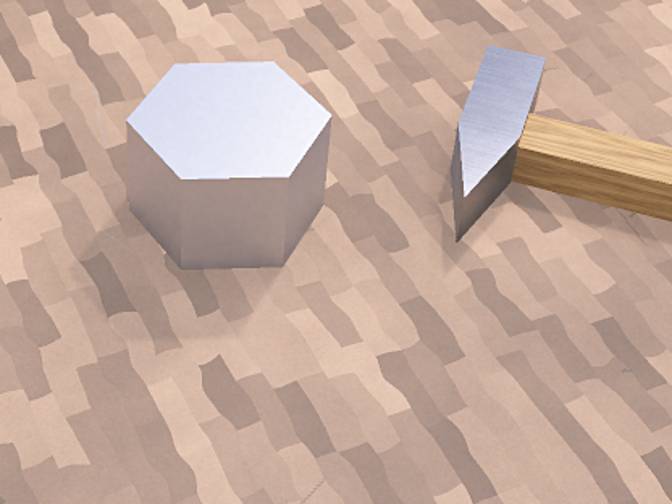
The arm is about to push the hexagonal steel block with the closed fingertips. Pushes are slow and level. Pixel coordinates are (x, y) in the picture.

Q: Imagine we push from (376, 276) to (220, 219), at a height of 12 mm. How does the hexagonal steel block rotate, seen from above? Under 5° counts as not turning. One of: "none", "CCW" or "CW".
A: CW
